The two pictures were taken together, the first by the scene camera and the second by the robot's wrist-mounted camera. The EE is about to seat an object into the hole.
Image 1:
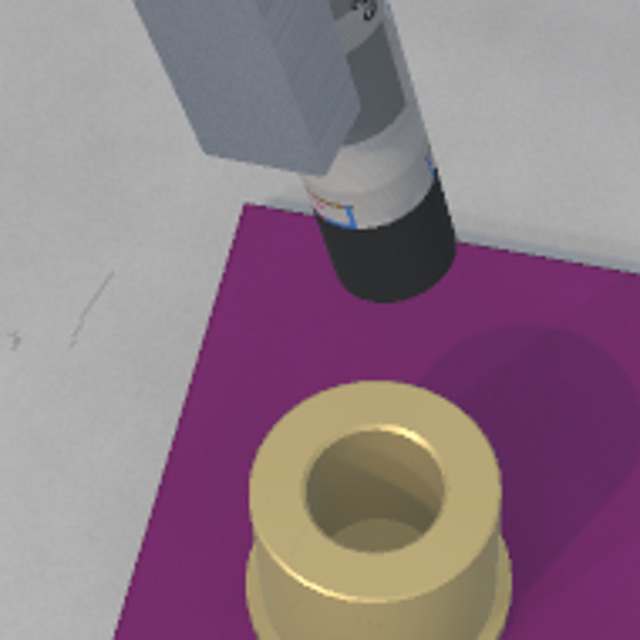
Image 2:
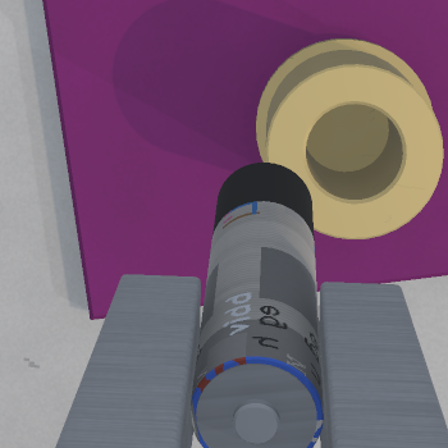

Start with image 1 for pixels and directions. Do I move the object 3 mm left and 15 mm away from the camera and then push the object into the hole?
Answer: No. That move goes the wrong way. Tilt the object's tail end 11.1 deg right and 5.5 deg towards the camera, pivoting on its tip. Move the object 3 mm left and 15 mm towards the camera. Then guide it straight in.
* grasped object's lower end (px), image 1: (395, 254)
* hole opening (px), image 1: (374, 487)
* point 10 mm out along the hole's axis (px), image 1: (373, 445)
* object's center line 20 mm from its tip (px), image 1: (356, 133)
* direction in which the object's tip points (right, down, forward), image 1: [0.22, 0.45, 0.87]
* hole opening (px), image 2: (354, 152)
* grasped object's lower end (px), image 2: (264, 205)
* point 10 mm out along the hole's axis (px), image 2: (359, 164)
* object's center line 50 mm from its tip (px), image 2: (256, 417)
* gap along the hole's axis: 26 mm
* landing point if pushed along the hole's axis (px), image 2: (265, 168)
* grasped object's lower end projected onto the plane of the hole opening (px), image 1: (398, 378)

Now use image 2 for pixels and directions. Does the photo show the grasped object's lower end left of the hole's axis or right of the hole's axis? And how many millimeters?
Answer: left, 15 mm

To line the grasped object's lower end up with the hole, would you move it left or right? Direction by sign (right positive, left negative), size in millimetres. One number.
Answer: 15
